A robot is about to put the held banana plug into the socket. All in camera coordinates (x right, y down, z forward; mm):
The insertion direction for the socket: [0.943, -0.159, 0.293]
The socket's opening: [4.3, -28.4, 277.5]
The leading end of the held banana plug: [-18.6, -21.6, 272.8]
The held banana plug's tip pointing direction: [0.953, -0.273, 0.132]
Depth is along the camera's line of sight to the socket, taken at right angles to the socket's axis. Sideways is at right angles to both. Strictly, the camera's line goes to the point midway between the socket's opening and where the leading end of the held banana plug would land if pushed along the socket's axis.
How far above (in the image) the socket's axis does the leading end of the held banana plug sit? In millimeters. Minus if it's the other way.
-3
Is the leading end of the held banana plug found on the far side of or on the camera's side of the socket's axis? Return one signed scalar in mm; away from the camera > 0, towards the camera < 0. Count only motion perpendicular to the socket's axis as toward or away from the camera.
2
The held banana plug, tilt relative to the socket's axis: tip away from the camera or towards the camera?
towards
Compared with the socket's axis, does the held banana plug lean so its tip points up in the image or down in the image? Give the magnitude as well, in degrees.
7.3 deg up
